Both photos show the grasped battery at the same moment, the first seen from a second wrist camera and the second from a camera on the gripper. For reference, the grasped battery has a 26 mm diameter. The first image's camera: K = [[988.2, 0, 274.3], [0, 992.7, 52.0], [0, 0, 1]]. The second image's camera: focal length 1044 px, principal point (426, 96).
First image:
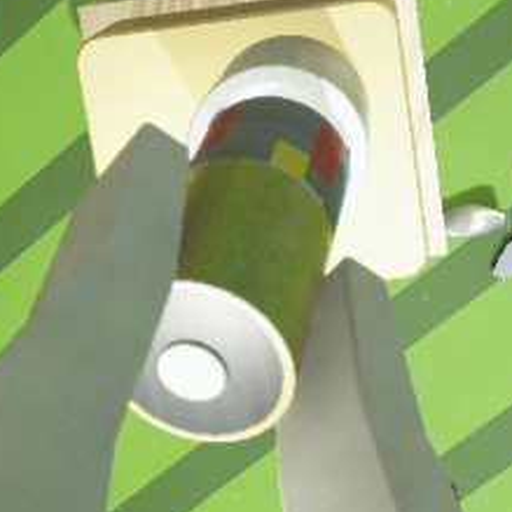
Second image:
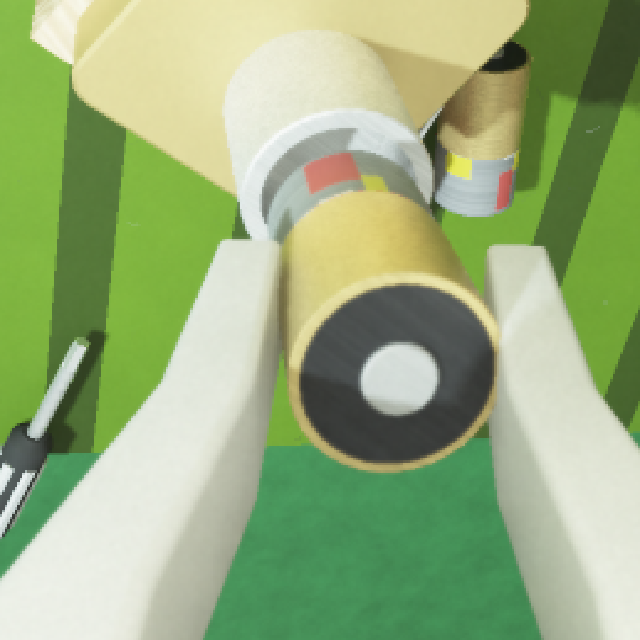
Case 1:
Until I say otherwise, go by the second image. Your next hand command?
Swing the grasped battery's back end 16 deg away from the camera, pivoting on its tip. Shift the grasped battery 0.1 cm towards the camera. Then slide it straight in.
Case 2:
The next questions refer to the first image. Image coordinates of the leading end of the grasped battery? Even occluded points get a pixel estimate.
(276, 162)
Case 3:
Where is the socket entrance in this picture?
(276, 155)
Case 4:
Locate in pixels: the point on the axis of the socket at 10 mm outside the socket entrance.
(270, 172)
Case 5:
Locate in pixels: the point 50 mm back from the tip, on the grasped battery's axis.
(194, 366)
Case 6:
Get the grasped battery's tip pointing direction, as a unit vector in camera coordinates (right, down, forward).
[0.21, -0.42, 0.88]
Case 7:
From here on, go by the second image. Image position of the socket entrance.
(339, 195)
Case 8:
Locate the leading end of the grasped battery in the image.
(347, 225)
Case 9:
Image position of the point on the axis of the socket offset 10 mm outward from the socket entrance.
(351, 230)
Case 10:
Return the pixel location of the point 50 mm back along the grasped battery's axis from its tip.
(399, 376)
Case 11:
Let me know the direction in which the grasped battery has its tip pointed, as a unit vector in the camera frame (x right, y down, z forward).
[-0.19, -0.24, 0.95]
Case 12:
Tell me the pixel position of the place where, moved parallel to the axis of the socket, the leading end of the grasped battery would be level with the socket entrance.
(339, 201)
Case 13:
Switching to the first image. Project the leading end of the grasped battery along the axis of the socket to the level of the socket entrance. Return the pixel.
(280, 150)
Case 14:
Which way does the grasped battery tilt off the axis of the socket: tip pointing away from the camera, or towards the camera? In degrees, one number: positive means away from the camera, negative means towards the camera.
-16
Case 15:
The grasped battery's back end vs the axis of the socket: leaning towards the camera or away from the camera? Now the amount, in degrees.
Away, 16 deg
